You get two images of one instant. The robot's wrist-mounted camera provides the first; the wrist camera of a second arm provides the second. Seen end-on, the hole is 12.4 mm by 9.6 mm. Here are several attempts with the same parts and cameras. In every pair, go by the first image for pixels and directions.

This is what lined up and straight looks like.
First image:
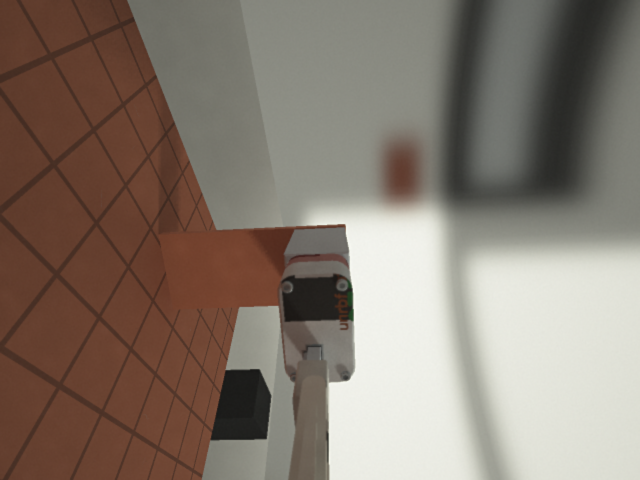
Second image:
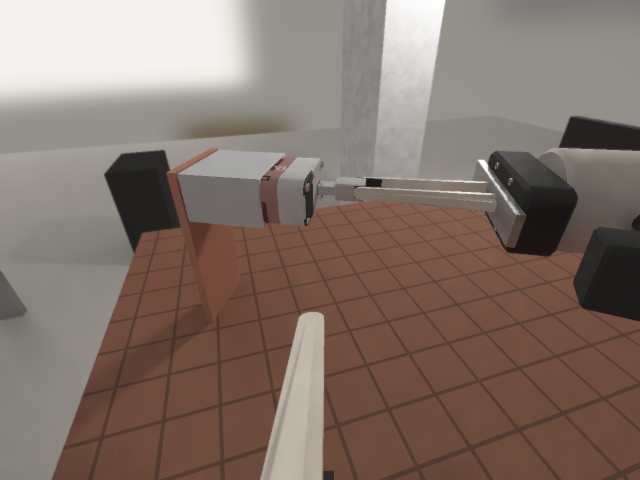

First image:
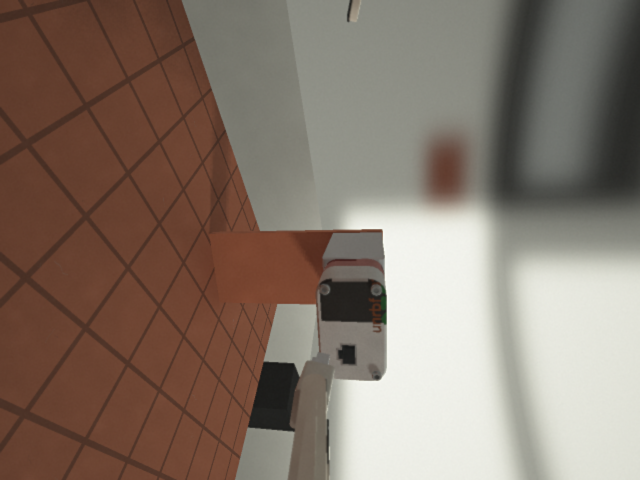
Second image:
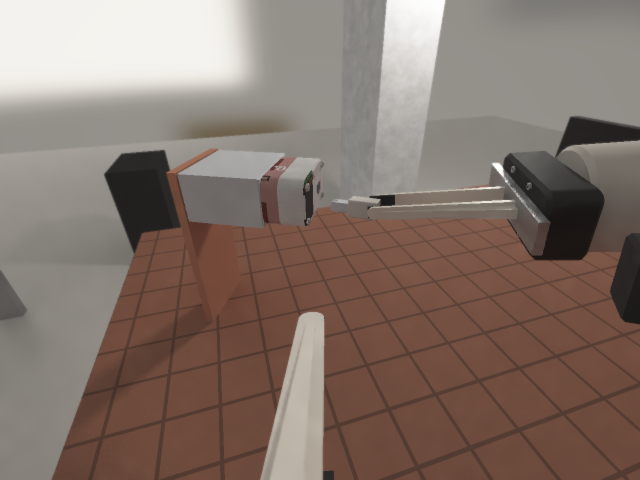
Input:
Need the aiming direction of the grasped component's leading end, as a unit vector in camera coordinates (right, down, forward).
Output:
[0.16, -0.15, 0.98]

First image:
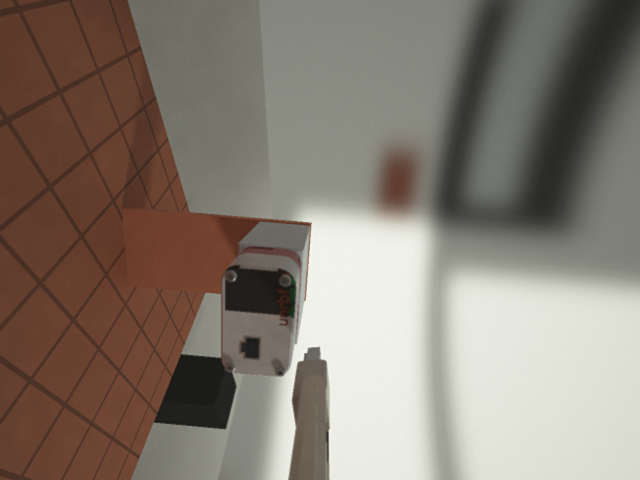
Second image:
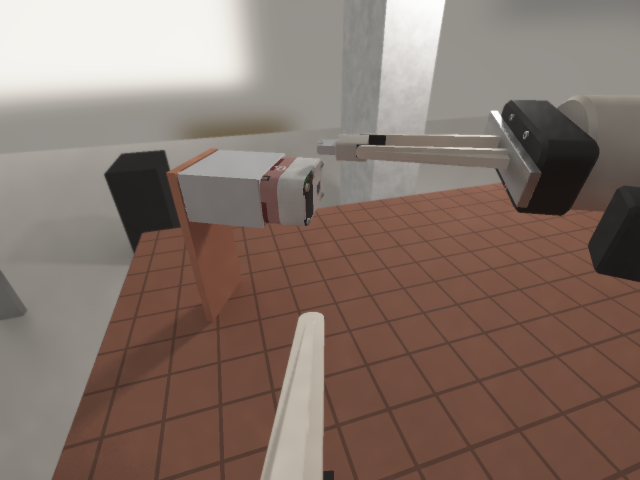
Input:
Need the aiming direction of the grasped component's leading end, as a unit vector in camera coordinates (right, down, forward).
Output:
[0.04, -0.27, 0.96]

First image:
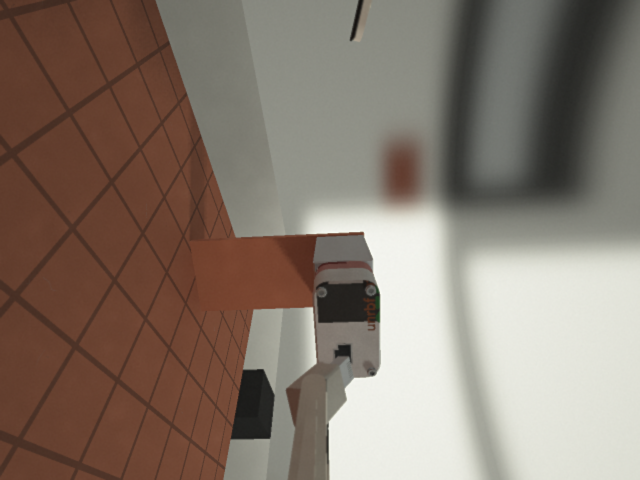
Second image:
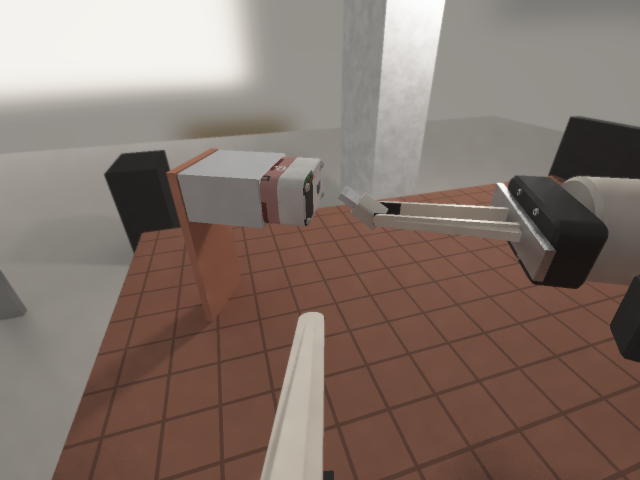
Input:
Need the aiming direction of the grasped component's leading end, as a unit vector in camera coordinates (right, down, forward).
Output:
[0.55, -0.13, 0.82]
